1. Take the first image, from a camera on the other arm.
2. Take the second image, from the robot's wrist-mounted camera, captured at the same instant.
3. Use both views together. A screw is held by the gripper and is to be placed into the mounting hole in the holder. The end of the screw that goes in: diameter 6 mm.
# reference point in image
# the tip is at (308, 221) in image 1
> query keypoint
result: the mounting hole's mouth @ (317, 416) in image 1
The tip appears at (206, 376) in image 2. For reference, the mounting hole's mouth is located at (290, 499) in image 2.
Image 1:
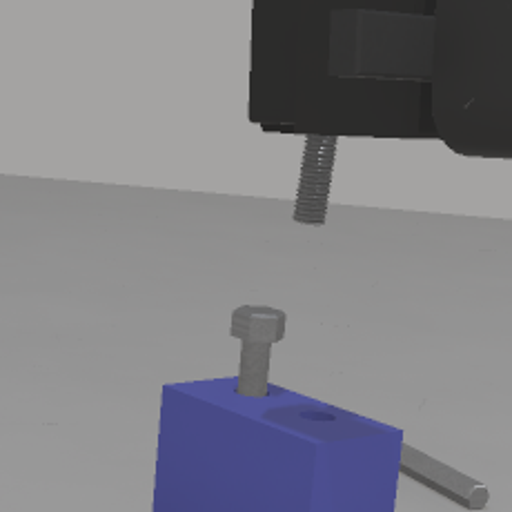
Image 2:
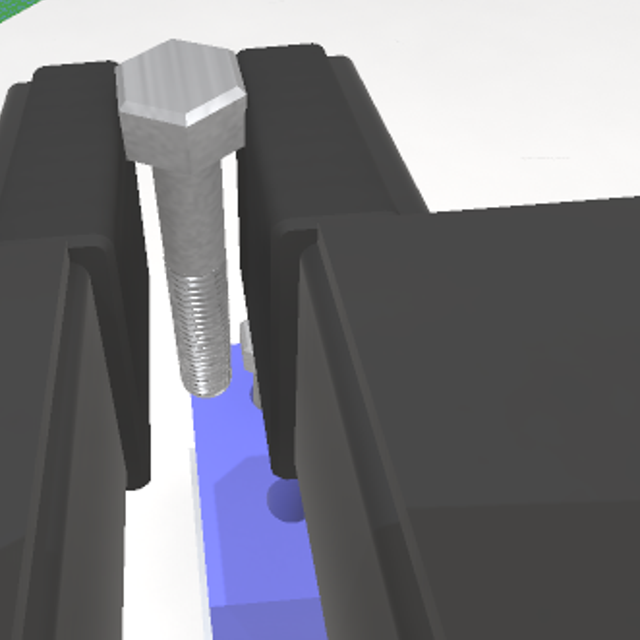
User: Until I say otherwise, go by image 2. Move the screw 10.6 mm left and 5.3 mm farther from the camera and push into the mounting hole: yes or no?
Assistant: No. That move goes the wrong way. Swing the screw's upper end 5° farther from the camera, pivoting on its tip. Move the screw 10.6 mm right and 5.3 mm farther from the camera. Then slide it straight in.
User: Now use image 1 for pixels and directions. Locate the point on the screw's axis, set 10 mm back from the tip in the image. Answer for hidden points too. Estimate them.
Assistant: (317, 166)
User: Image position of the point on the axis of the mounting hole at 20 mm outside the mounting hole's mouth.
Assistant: (327, 312)
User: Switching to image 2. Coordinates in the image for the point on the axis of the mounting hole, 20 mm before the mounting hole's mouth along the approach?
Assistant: (293, 425)
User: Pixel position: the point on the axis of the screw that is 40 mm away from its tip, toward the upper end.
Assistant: (180, 102)
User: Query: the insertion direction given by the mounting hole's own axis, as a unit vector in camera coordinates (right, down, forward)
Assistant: [0.08, 0.76, 0.65]
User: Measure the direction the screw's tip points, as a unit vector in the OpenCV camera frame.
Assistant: [0.09, 0.70, 0.71]
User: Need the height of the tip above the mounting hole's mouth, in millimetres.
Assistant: 38.0 mm
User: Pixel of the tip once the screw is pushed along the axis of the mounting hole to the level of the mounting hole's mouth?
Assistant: (219, 532)
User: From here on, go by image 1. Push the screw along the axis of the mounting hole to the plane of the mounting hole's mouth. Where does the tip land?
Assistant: (288, 427)
